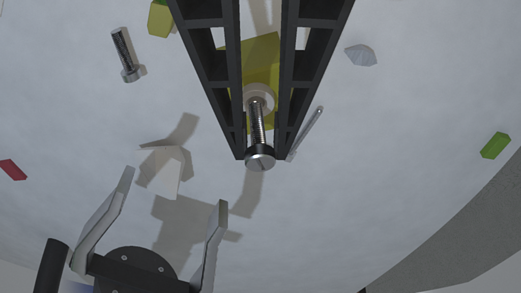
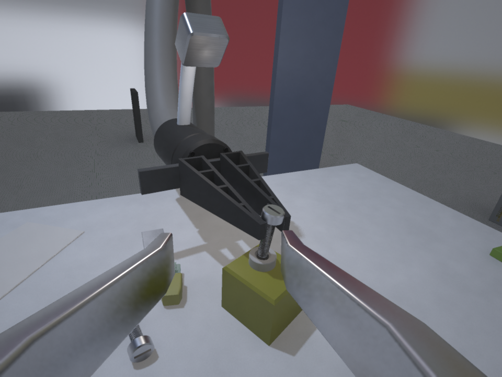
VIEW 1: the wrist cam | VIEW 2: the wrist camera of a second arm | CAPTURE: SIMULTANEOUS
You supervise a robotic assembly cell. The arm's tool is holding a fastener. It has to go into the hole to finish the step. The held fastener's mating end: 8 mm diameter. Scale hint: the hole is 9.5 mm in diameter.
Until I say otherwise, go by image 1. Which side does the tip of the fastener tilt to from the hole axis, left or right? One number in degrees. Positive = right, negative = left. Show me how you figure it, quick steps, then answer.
Tip at [255, 105]
30 mm back along its center line: [259, 149]
If it were straight, that would be at [254, 145]
The difference has a component of 4.7 px right
At about 2.03 px/mm, that's 4.7 / 2.03 = 2.3 mm
Its tail end leans asin(2.3 / 30) = 4° that way, so its tip points left
So: -4
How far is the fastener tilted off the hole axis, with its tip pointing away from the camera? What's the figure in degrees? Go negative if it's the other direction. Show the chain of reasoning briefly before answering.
Tip at [255, 105]
30 mm back along its center line: [259, 149]
If it were straight, that would be at [254, 145]
The difference has a component of 4.2 px farther from the camera
At about 1.35 px/mm, that's 4.2 / 1.35 = 3.1 mm
Its tail end leans asin(3.1 / 30) = 6° that way, so its tip points closer to the camera
So: -6
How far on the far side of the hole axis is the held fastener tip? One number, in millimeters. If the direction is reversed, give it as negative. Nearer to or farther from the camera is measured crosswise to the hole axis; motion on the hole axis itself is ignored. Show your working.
Image 1: tip at [255, 105], hole at [256, 104]
Image 2: tip at [262, 254], hole at [262, 254]
Let g be the gap along the axis, d the offset away from image 1's camera, and s the offset to the right in image 1
s ≈ -0.7 mm
In image 1 it looks 0.5 mm out along the axis: 0.64 g + 0.77 d = 0.5
In image 2 it looks 0.2 mm out along the axis: 0.78 g - 0.51 d + 0.36 s = 0.2
Solving: g = 0.7 mm, d = 0.1 mm
So: 0.1
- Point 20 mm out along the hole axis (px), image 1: [256, 129]
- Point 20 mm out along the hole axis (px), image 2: [265, 232]
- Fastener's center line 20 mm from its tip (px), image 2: [268, 232]
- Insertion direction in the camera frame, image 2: [-0.07, 0.89, 0.45]
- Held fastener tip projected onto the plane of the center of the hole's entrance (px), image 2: [262, 254]
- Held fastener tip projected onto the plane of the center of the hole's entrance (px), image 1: [255, 104]
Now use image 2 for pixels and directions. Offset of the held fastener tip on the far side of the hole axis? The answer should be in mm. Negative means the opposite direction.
-0.5
